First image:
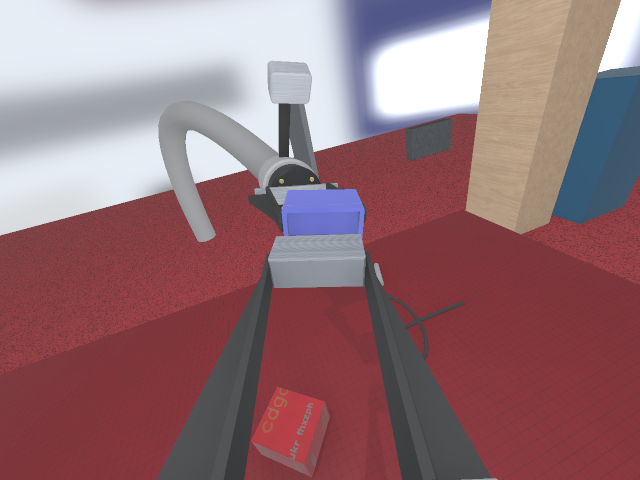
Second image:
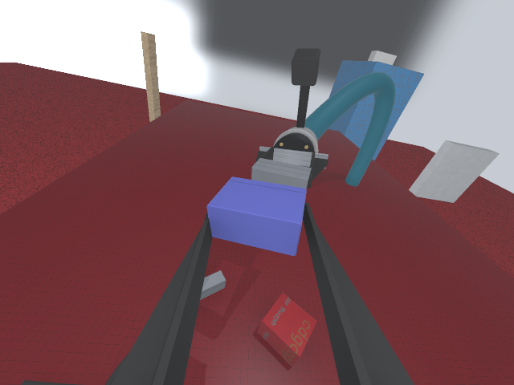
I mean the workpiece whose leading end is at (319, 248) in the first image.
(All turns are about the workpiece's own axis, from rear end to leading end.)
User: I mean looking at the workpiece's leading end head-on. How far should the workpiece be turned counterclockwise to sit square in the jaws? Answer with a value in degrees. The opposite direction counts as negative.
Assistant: 2
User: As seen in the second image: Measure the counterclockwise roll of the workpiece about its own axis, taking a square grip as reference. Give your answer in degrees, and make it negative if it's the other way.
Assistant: -2
